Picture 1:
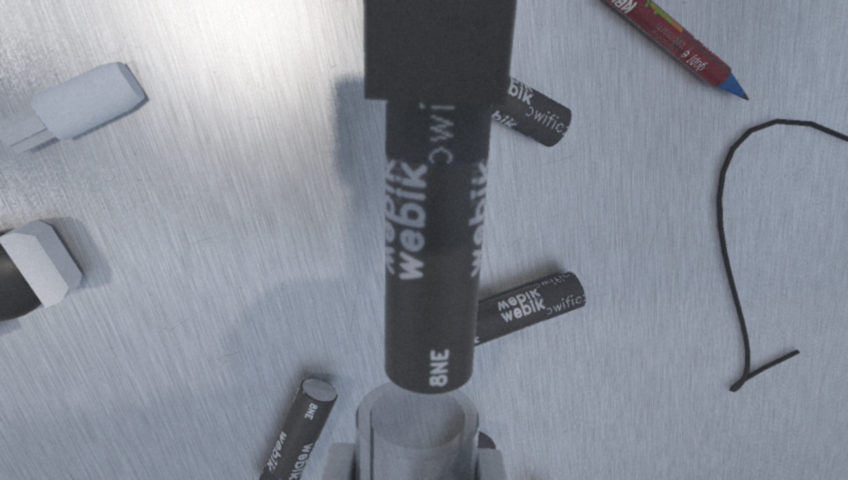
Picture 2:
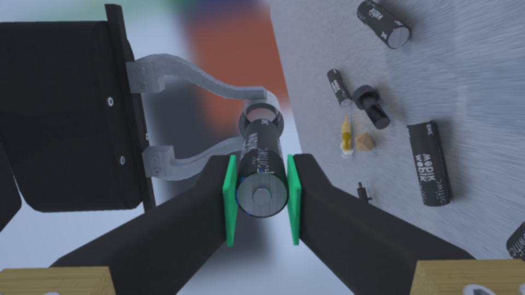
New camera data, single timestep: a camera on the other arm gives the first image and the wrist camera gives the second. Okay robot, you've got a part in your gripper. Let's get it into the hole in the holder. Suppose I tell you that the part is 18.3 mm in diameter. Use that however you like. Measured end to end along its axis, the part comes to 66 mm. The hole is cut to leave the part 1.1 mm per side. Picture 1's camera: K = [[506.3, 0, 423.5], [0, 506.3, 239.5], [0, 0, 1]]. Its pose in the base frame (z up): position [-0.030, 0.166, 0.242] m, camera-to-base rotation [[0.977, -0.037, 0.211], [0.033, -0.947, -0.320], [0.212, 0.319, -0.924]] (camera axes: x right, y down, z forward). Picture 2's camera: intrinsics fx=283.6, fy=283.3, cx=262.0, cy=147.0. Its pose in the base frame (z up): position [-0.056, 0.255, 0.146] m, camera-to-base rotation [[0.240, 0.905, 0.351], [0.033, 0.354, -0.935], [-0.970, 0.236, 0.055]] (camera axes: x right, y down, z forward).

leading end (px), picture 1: [428, 367]
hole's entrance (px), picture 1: [417, 414]
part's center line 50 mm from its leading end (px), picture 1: [438, 122]
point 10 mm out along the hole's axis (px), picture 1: [419, 375]
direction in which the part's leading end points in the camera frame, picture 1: [-0.03, 0.94, 0.35]
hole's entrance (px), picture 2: [261, 125]
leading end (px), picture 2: [261, 134]
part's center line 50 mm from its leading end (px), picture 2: [261, 175]
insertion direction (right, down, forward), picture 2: [-0.01, -0.36, 0.93]
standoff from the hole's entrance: 11.8 mm
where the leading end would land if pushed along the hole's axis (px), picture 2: [261, 128]
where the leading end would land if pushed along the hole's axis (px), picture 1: [426, 414]
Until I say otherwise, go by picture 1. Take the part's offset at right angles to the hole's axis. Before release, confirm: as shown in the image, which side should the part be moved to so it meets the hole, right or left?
Left
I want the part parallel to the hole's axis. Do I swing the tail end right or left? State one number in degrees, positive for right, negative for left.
0
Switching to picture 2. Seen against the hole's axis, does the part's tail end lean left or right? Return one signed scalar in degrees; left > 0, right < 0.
0
